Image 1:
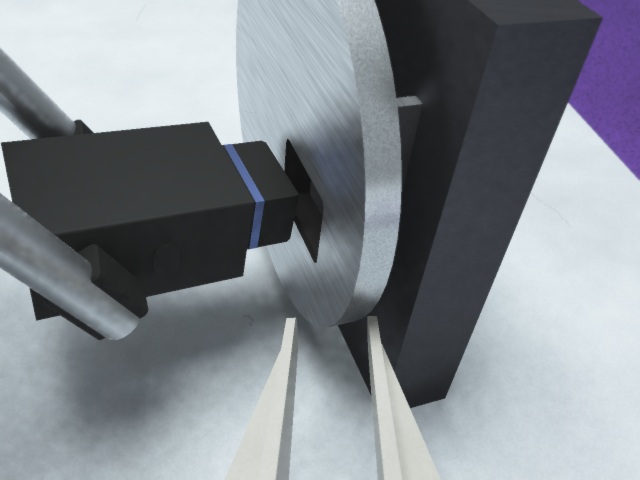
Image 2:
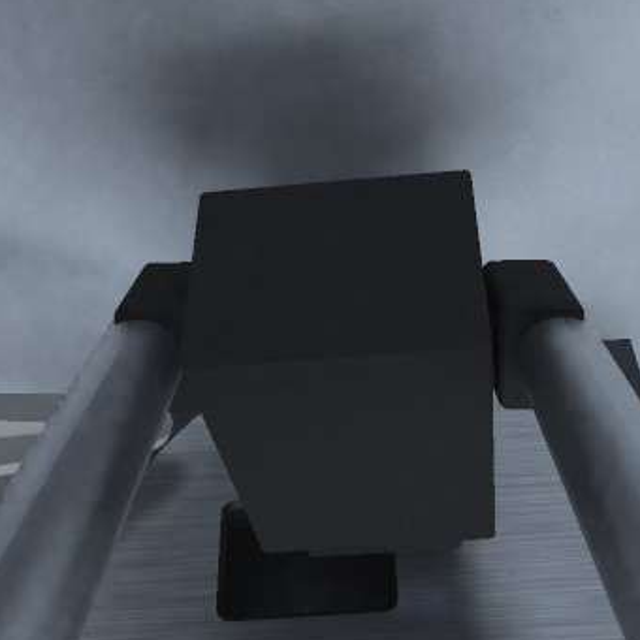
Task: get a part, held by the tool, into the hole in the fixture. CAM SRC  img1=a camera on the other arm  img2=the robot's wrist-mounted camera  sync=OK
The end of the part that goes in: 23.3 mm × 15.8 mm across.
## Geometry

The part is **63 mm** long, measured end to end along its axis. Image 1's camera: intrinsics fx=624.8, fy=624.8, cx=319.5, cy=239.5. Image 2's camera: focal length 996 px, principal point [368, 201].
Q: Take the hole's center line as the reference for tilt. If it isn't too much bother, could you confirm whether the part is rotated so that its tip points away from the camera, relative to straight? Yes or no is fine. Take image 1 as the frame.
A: Yes
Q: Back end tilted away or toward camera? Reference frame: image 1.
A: toward
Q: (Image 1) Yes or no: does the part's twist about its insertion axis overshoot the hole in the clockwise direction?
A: Yes
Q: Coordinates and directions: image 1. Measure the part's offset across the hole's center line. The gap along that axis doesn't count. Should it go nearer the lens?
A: Yes
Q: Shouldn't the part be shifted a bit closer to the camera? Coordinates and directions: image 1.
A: Yes
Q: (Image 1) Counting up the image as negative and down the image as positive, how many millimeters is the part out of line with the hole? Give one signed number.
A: -3.4 mm
